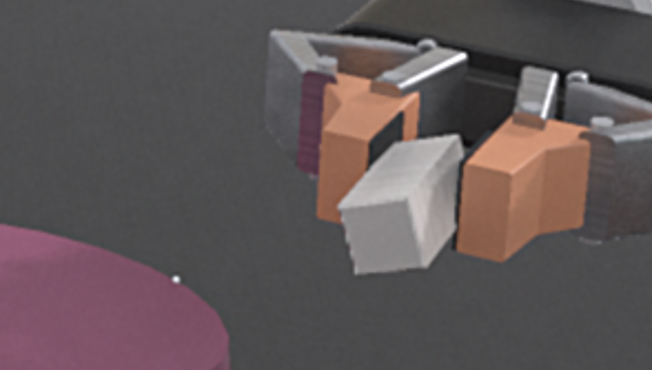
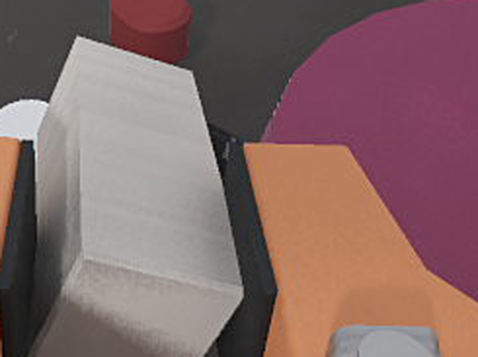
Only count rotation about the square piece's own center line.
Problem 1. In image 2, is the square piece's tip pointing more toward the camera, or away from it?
Away
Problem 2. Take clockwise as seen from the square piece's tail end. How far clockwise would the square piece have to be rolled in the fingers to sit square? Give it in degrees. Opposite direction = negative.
-19
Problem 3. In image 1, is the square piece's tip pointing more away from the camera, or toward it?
Toward
